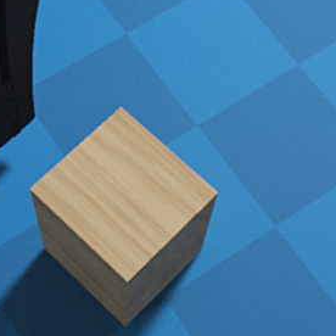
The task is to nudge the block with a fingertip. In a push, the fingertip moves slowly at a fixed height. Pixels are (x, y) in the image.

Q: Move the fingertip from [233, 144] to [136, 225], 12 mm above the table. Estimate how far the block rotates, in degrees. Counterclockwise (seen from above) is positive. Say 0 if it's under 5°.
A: 0
